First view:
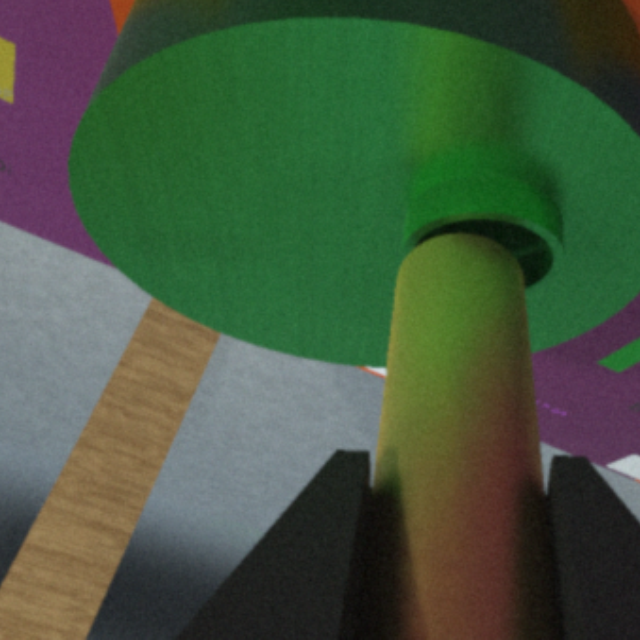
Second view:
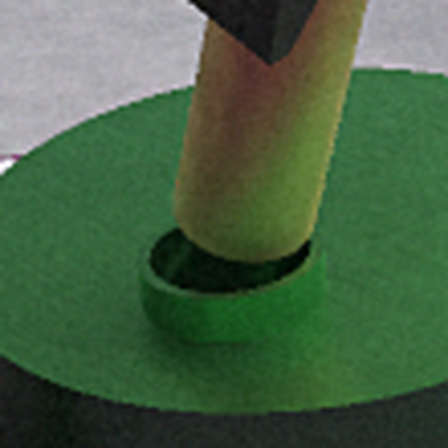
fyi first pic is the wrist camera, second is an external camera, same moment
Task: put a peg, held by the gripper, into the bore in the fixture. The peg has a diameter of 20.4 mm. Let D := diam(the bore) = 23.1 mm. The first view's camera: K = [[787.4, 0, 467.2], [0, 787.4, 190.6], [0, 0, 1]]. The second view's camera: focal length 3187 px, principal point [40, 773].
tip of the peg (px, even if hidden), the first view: [460, 277]
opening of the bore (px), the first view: [483, 260]
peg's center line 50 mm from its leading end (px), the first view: [458, 564]
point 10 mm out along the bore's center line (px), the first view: [481, 314]
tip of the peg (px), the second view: [241, 220]
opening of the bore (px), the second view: [230, 251]
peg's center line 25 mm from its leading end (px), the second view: [269, 87]
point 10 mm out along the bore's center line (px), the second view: [223, 188]
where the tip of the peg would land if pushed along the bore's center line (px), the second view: [242, 239]
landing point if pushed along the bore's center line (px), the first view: [461, 262]

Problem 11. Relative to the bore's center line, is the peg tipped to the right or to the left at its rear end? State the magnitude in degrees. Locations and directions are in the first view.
right, 2 degrees

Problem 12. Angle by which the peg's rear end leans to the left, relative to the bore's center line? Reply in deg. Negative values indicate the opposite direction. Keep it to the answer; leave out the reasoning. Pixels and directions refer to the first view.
-2

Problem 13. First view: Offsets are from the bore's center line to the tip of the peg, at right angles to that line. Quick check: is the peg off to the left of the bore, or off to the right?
It's off to the left.

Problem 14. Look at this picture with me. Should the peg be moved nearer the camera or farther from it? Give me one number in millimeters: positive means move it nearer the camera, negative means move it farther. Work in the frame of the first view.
+0.9 mm

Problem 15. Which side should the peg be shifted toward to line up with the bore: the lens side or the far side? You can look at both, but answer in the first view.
the lens side

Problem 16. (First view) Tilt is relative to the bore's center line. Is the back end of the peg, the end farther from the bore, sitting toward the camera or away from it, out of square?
Toward the camera

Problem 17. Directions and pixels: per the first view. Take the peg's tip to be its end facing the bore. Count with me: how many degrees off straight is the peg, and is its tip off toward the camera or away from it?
20 degrees, away from the camera.
